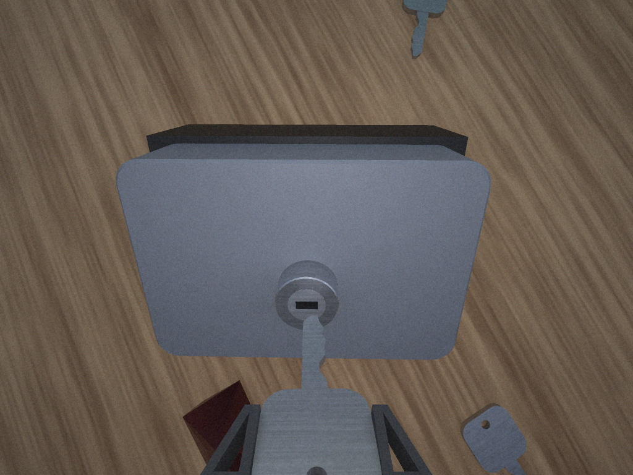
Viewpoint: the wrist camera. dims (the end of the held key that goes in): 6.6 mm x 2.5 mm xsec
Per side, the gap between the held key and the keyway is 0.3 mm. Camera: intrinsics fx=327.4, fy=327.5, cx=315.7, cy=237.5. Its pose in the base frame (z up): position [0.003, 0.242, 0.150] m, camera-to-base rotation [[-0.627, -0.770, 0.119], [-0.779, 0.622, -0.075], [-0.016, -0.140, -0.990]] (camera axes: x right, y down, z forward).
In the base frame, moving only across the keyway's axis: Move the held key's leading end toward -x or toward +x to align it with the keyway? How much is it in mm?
+x, 2 mm
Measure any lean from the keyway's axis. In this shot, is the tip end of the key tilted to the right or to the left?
It's tilted to the left.
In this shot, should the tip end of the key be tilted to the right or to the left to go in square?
It should be tilted to the right.
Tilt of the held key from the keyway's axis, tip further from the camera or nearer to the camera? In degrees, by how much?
nearer, 1°
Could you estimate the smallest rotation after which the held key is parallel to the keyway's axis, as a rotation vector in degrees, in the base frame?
[-1, 2, -1]
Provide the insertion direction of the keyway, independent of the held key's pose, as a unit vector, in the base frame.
[0.42, -0.34, -0.84]
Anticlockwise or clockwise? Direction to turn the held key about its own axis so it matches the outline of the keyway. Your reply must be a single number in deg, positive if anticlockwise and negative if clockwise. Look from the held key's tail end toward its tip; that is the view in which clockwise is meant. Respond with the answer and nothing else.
0
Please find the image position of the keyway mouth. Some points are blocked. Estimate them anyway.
(306, 305)
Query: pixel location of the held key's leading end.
(314, 318)
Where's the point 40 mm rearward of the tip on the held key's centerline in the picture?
(316, 448)
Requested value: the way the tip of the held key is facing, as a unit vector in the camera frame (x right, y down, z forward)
[-0.02, -0.43, 0.90]
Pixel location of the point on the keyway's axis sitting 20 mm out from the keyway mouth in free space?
(303, 349)
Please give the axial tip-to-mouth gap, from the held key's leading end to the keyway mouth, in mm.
7 mm
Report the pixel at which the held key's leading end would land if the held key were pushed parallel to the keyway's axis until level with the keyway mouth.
(314, 305)
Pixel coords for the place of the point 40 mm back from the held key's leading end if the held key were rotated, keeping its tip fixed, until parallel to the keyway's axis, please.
(308, 445)
